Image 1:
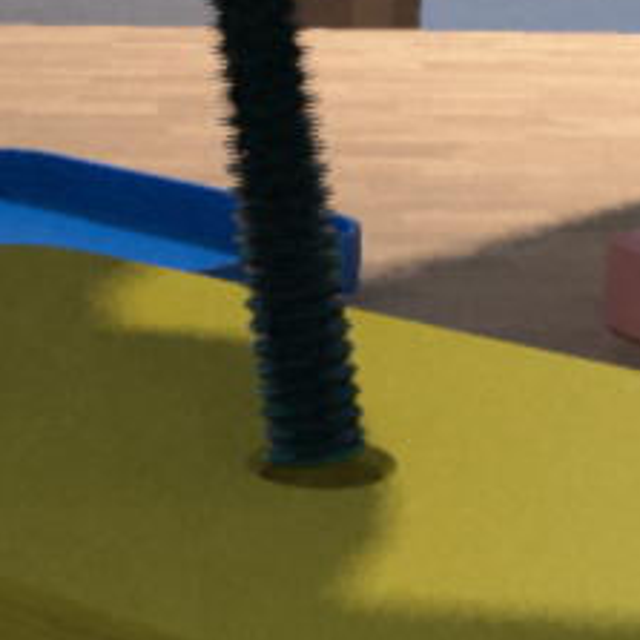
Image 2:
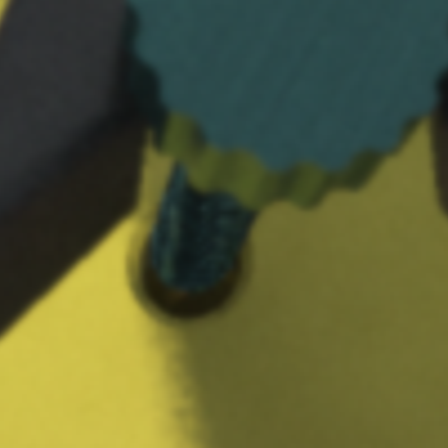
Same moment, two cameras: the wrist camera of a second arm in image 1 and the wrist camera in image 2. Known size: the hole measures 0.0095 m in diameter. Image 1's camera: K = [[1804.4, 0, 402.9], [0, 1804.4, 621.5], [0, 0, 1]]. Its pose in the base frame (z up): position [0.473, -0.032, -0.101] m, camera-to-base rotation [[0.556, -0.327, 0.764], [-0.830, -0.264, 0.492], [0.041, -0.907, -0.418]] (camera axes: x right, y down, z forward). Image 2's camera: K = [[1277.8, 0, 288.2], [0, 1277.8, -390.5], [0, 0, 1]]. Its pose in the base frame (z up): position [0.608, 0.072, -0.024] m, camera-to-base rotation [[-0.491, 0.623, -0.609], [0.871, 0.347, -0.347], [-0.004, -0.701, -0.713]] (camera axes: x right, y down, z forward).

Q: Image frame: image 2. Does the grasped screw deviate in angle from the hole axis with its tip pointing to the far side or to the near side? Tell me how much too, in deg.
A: far side, 7 degrees
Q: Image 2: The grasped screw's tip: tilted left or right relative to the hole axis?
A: left
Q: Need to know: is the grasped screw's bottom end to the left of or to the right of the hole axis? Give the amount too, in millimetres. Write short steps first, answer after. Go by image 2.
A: Tip at (192, 246), hole at (189, 258)
Gap along the axis ≈ 0.8 mm
Pushed straight in, it lands at (192, 249)
Its miss has a component of 4.4 px right
Scale that way ≈ 11.13 px/mm
Offset = 4.4 / 11.13 = 0.4 mm
Final answer: right, 0.4 mm
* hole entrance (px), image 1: (321, 462)
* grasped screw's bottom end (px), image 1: (317, 455)
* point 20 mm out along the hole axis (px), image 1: (327, 199)
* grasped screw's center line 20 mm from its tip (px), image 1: (280, 188)
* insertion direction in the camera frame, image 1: [-0.04, 0.91, 0.42]
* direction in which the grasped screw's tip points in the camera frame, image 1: [0.12, 0.94, 0.33]
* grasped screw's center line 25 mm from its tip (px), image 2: (226, 163)
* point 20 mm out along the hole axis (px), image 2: (174, 173)
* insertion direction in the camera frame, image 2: [0.00, 0.70, 0.71]
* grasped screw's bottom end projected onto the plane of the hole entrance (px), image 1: (317, 465)
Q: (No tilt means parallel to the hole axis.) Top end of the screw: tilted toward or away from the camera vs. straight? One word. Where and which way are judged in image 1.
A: away
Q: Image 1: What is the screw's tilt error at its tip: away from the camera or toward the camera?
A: The tip is off by 6° toward the camera.
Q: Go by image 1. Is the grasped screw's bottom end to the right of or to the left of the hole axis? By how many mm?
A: left, 0.3 mm
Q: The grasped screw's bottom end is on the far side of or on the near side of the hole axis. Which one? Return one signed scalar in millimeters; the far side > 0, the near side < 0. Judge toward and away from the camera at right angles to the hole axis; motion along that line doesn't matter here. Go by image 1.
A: -0.7
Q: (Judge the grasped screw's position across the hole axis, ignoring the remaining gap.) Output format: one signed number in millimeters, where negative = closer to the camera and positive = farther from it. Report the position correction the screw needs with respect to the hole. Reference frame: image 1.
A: 0.7
